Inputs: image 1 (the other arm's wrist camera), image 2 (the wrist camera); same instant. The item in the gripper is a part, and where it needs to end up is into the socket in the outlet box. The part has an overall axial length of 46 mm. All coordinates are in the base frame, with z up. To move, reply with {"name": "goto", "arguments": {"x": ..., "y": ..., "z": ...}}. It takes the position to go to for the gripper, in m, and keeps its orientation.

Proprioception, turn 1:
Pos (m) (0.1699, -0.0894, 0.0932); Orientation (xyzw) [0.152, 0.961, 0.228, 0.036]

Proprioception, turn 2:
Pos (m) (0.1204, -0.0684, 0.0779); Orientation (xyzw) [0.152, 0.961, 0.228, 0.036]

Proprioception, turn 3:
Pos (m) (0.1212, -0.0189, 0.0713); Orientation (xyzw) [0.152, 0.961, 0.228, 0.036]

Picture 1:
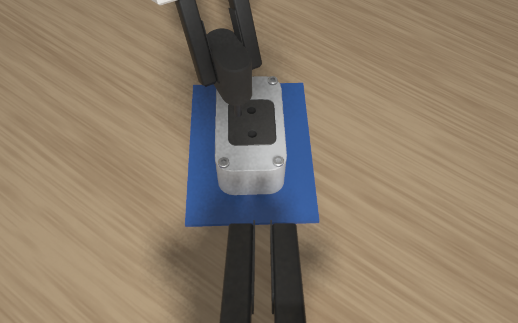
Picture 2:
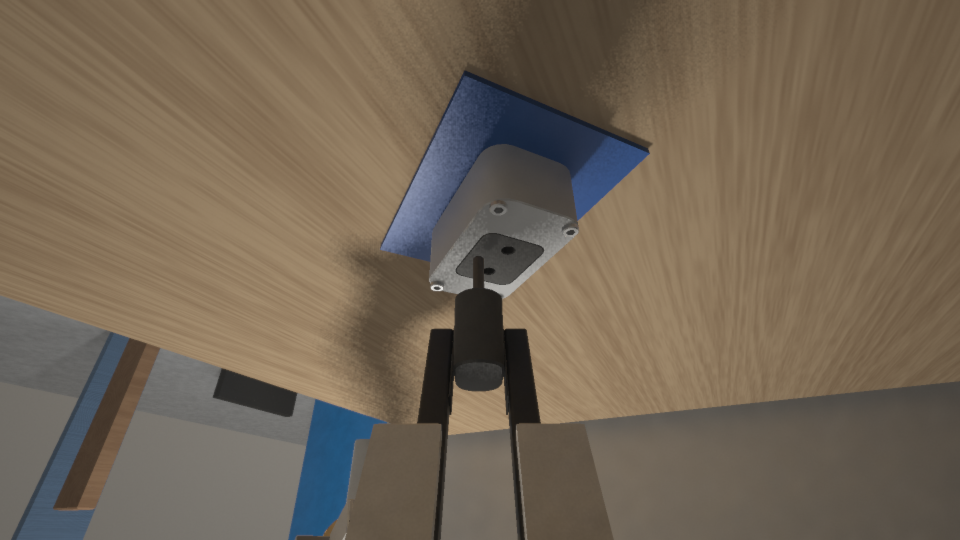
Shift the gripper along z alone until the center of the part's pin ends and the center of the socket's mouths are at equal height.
{"name": "goto", "arguments": {"x": 0.1212, "y": -0.0189, "z": 0.0602}}
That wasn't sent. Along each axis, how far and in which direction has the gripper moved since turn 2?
(0.0008, 0.0495, -0.0066)
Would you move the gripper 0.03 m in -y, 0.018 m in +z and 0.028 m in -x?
{"name": "goto", "arguments": {"x": 0.0932, "y": -0.0489, "z": 0.0893}}
